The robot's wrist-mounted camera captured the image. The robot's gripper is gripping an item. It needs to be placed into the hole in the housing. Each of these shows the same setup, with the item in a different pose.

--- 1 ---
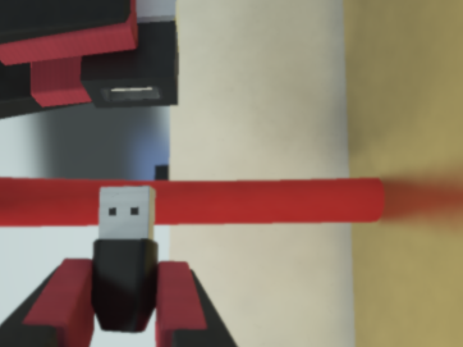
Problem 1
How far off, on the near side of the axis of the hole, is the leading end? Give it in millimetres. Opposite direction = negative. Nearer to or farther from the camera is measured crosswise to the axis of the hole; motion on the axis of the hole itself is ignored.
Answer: 0.1

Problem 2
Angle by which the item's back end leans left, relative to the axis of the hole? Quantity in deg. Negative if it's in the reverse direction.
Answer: 0
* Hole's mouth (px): [131, 94]
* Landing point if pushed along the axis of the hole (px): [131, 93]
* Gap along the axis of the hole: 22.8 mm

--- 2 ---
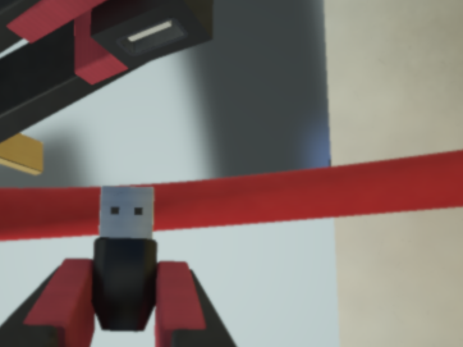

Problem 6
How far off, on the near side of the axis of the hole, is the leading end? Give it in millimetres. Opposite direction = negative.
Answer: -14.2

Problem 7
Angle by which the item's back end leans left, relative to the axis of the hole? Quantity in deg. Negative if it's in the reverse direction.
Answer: 0
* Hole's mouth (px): [151, 38]
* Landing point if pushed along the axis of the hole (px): [132, 75]
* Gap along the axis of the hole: 27.8 mm

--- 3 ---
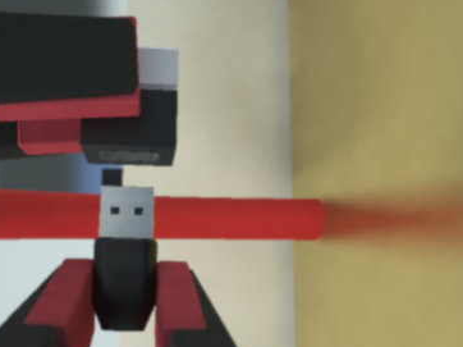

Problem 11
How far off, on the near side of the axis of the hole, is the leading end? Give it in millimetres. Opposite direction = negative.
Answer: 0.0

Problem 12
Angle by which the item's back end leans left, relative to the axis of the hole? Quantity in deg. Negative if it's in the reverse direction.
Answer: 0
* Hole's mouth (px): [129, 156]
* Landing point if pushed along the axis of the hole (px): [129, 156]
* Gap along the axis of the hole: 7.7 mm

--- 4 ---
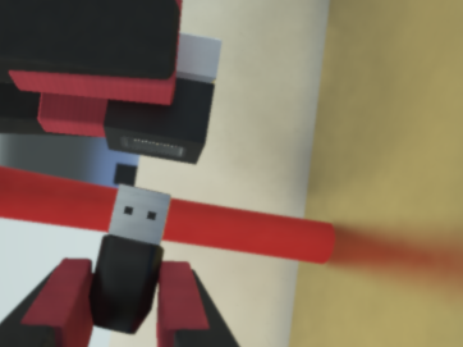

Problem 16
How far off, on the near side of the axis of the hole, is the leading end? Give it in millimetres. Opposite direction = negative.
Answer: -5.5

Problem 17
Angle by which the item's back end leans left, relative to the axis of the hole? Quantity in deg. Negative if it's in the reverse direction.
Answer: 3
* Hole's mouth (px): [153, 147]
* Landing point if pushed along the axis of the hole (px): [151, 155]
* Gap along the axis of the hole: 8.6 mm

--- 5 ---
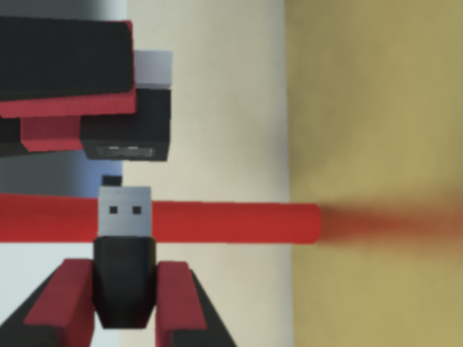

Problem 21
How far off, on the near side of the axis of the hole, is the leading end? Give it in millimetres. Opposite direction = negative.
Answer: 3.8

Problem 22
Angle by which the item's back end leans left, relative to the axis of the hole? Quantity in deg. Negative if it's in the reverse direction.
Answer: -2
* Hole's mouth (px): [126, 151]
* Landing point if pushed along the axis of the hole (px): [126, 145]
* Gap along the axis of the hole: 10.5 mm

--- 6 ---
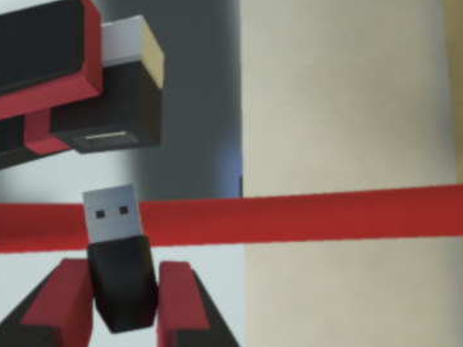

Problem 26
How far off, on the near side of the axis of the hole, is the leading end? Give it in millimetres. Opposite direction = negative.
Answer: -3.9

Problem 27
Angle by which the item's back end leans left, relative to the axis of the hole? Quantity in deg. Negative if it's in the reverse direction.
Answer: -12
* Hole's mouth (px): [106, 139]
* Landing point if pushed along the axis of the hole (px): [111, 146]
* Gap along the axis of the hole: 10.5 mm

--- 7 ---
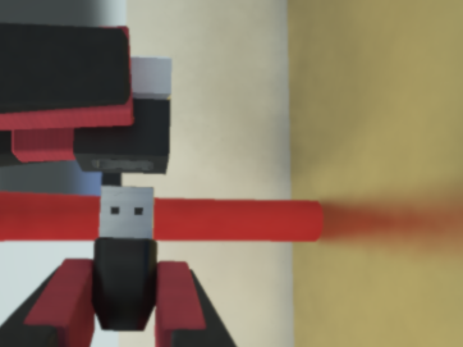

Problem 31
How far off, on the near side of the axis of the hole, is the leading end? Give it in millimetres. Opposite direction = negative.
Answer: 0.5

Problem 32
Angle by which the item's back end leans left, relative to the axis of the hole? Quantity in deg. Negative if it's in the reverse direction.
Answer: 0
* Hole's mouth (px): [122, 164]
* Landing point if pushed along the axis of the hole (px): [129, 164]
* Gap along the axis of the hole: 5.8 mm

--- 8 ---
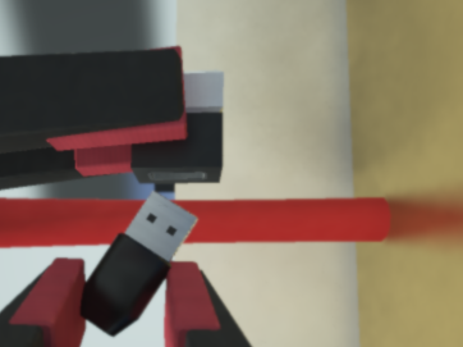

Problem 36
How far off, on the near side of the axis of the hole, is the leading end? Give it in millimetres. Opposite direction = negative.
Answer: 5.2

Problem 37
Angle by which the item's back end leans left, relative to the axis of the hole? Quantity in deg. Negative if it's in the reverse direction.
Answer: 32
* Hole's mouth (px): [177, 176]
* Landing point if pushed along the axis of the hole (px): [176, 169]
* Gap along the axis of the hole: 8.6 mm
